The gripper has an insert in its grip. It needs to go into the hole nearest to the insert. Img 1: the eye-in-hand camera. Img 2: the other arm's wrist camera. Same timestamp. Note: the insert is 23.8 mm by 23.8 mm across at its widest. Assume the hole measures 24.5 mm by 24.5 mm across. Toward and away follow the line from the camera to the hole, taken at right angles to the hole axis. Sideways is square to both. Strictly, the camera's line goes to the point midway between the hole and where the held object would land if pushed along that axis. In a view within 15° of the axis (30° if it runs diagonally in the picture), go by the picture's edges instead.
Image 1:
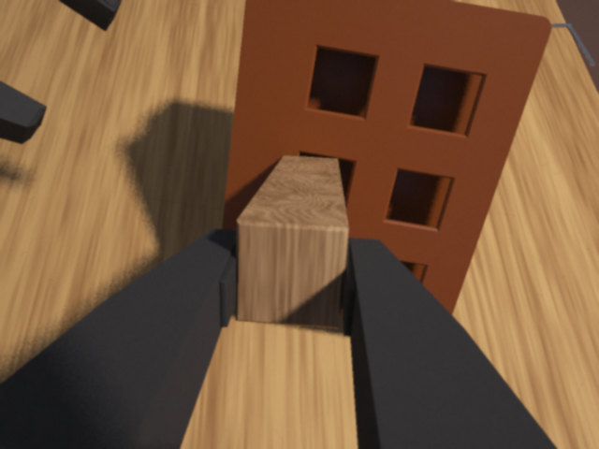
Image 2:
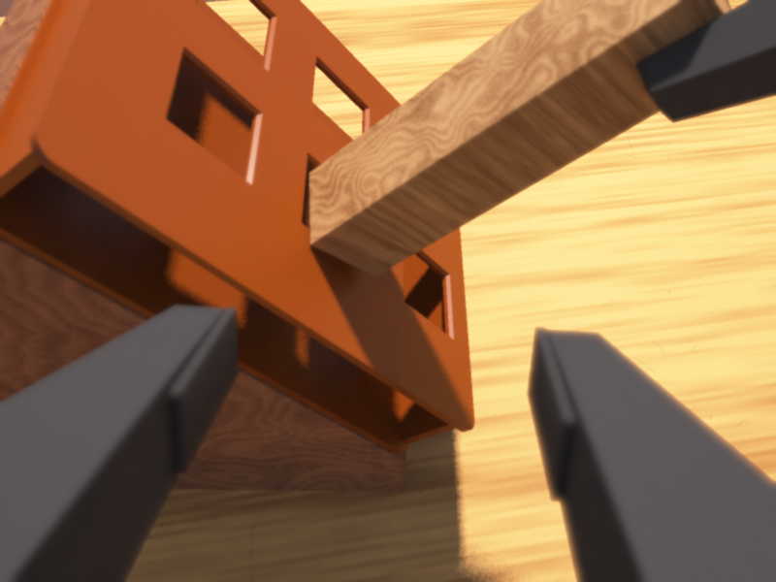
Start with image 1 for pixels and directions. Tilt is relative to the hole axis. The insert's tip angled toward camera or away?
away
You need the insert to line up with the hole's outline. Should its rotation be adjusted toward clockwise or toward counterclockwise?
It should be adjusted toward clockwise.
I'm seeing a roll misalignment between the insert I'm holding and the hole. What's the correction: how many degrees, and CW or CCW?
7° CW
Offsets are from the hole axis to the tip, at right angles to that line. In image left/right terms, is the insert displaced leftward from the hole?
Yes
